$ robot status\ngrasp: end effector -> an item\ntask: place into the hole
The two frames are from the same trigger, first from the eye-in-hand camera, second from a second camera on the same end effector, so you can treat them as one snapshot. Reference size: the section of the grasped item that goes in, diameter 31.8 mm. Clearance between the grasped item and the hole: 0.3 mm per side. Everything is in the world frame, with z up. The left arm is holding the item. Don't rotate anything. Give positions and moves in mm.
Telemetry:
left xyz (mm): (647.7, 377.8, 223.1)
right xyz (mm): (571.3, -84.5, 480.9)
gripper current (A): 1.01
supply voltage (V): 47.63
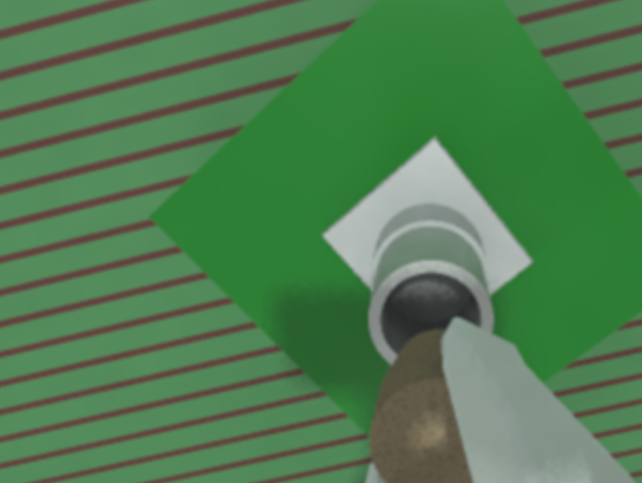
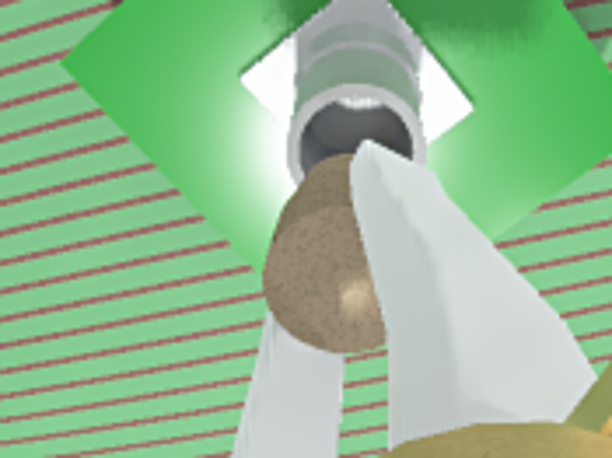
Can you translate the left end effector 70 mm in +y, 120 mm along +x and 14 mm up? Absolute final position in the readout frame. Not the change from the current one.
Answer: (767.7, 447.8, 237.1)
